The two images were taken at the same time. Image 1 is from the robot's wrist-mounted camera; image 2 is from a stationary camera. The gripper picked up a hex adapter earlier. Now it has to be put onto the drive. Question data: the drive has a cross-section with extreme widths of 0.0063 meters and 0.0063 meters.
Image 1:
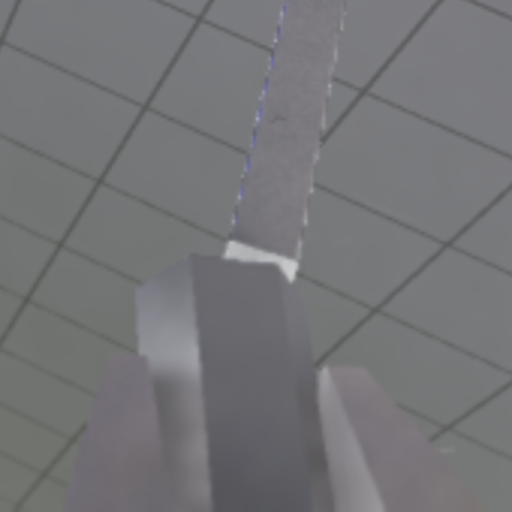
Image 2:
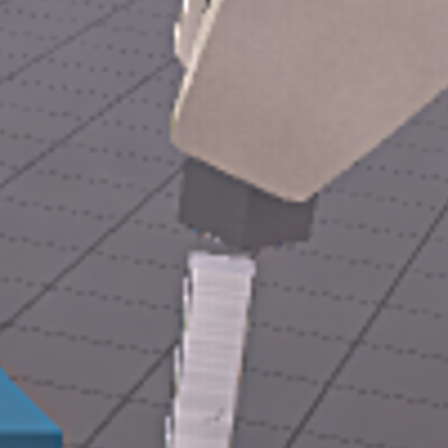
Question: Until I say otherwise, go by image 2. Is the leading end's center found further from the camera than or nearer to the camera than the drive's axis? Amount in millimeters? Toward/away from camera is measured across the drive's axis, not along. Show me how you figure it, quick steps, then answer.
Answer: Image 2: leading end at (245, 213), drive at (222, 263)
Image 1: leading end at (219, 293), drive at (258, 268)
Let g be the gap along the axis, d the offset away from image 2's camera, and s the offset to the right in image 2
s ≈ 1.6 mm
In image 2 it looks 5.3 mm out along the axis: 0.97 g + 0.25 d = 5.3
In image 1 it looks -2.8 mm across the axis (right is positive): -0.99 d + 0.1 s = -2.8
Solving: g = 4.7 mm, d = 3.0 mm
So: 3.0 mm further

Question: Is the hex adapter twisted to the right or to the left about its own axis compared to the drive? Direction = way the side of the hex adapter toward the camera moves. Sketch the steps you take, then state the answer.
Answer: Across its leading end, its midline runs from (180, 223) to (308, 203)
Matched to the drive, that would run from (173, 205) to (316, 221)
So it's rolled about 27° to the right
So: right

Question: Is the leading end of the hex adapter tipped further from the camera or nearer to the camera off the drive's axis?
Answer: further
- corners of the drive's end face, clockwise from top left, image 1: (229, 239), (298, 262), (287, 297), (220, 275)
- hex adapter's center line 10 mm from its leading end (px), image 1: (231, 405)
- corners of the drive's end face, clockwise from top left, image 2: (190, 252), (253, 259), (255, 276), (191, 268)
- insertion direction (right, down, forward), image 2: [-0.12, 0.95, 0.27]
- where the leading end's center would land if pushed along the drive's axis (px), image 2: (239, 258)
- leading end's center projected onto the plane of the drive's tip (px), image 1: (229, 248)

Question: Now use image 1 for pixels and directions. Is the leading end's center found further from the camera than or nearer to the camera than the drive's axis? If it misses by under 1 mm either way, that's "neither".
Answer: nearer

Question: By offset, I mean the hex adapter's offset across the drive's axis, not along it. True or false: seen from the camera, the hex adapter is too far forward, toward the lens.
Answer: True
